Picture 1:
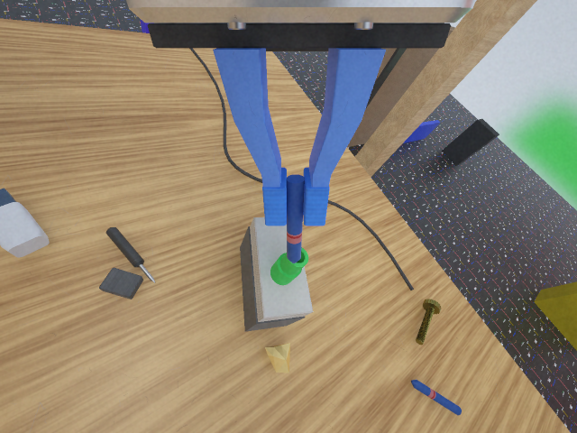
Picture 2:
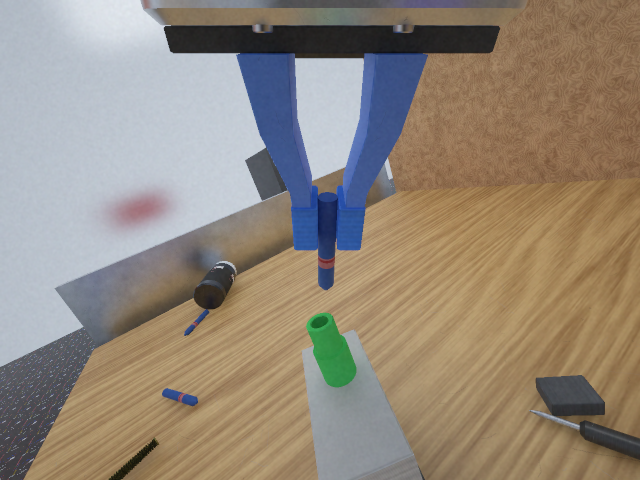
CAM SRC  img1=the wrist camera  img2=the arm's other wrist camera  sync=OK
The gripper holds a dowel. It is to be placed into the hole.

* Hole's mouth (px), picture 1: [298, 256]
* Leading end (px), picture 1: [293, 262]
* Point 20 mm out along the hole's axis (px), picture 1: [310, 243]
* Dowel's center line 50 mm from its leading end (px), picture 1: [295, 190]
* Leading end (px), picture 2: [325, 289]
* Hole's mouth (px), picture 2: [319, 321]
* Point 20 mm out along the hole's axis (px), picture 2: [306, 289]
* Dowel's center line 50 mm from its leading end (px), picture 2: [327, 209]
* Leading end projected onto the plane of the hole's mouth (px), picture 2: [332, 306]
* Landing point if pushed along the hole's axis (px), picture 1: [287, 268]
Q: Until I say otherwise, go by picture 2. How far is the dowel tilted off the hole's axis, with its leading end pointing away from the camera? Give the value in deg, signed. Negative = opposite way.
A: 23
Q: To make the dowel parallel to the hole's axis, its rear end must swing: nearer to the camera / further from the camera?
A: Further
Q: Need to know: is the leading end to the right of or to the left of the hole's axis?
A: Right
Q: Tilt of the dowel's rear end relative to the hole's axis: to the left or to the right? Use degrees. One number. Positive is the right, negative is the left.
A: 14
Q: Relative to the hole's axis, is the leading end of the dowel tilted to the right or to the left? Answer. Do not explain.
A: Left
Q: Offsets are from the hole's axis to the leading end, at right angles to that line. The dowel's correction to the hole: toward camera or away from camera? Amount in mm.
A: Toward camera, 7.9 mm.
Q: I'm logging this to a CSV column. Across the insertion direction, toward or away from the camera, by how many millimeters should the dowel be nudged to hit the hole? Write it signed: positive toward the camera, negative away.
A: 7.9
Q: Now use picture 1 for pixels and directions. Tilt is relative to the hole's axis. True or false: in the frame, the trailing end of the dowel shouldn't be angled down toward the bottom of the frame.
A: False
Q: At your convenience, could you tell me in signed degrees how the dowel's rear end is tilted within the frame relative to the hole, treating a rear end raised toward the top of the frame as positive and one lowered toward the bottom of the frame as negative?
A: +19°
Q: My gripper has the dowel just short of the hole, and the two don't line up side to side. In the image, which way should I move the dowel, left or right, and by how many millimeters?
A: Right, 7.7 mm
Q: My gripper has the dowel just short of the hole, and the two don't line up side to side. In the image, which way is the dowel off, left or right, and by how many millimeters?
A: Left, 7.7 mm
